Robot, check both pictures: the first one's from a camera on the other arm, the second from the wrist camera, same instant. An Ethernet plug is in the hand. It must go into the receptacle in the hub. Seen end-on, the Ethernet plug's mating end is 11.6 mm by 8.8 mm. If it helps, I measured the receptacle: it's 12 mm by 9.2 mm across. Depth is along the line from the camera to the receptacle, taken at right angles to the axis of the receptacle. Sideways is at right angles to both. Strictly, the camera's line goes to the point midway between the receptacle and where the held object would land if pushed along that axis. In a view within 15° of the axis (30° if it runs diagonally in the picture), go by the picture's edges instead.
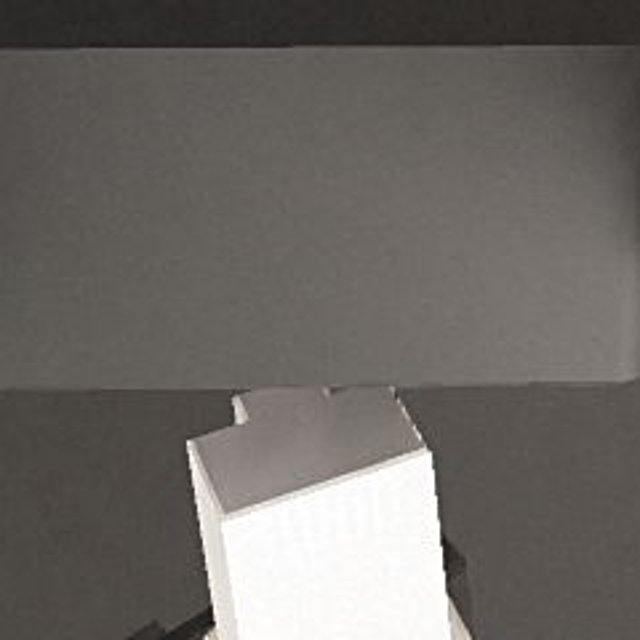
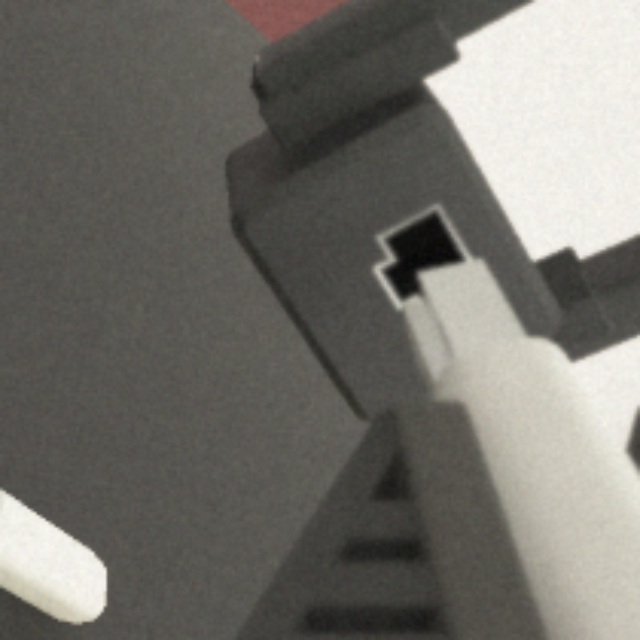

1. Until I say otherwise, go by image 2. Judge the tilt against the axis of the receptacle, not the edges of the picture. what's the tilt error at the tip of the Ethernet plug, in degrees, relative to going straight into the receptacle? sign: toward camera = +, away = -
+6°
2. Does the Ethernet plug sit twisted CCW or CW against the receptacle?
It sits twisted 18° CW.
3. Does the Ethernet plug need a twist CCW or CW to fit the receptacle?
It needs an 18° twist CCW.
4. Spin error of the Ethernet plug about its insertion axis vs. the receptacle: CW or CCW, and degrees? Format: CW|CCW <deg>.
CW 18
